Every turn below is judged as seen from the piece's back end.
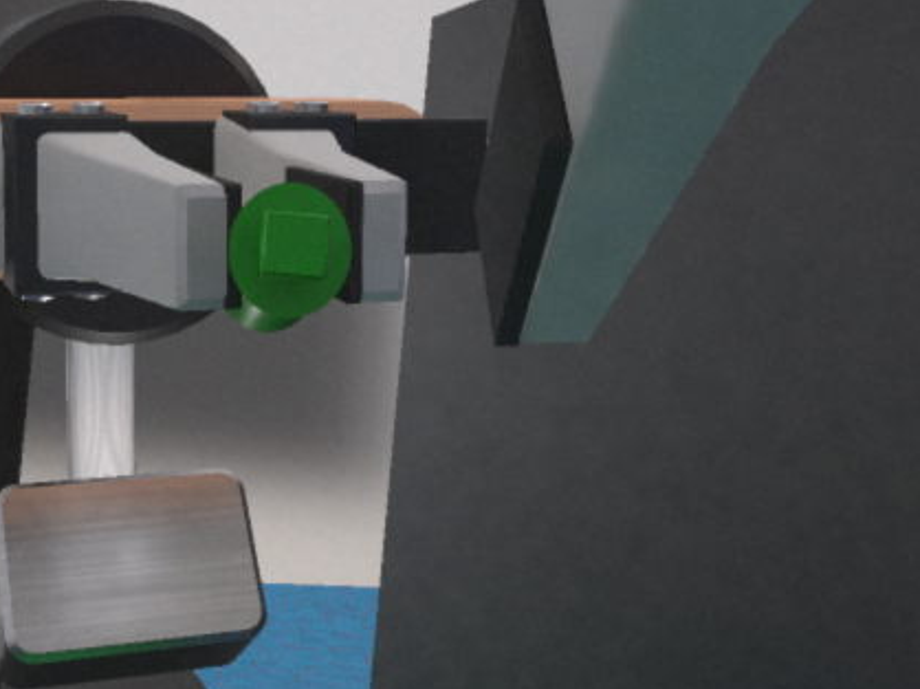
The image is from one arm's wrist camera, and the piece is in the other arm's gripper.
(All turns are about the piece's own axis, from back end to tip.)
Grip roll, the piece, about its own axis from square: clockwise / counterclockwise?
counterclockwise

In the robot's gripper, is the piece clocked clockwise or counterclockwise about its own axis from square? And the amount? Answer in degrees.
counterclockwise, 8.6°
